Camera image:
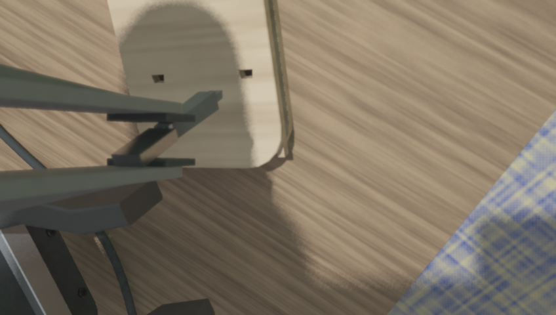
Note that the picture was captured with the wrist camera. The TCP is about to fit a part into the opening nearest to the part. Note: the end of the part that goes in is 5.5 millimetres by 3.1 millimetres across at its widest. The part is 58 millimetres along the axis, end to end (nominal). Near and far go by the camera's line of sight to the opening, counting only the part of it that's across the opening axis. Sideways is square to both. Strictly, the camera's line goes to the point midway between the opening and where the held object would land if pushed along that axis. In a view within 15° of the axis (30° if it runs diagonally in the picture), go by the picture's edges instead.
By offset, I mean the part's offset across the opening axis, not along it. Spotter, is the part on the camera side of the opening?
No
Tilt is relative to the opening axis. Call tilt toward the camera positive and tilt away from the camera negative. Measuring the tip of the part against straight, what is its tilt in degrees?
+4°
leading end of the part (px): (220, 91)
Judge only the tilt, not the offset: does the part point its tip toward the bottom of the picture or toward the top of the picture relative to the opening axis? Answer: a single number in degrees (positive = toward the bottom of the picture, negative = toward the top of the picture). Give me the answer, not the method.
-3
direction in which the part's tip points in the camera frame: [0.38, -0.45, 0.81]
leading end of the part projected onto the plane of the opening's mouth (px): (226, 87)
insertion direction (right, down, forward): [0.35, -0.38, 0.86]
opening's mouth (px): (245, 74)
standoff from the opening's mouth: 6 mm
